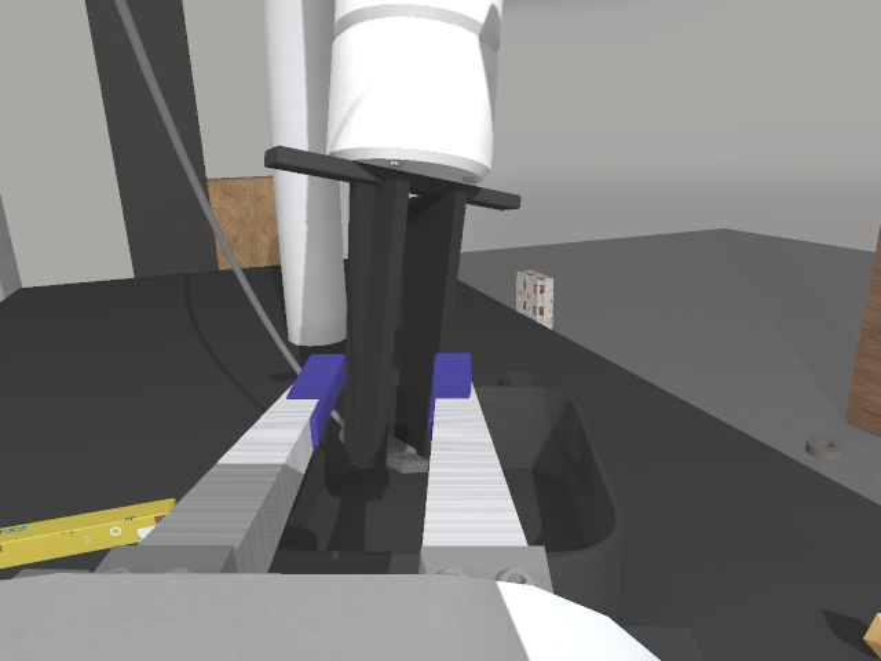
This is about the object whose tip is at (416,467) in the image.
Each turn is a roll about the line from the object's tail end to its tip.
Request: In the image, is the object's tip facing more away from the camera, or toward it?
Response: Toward
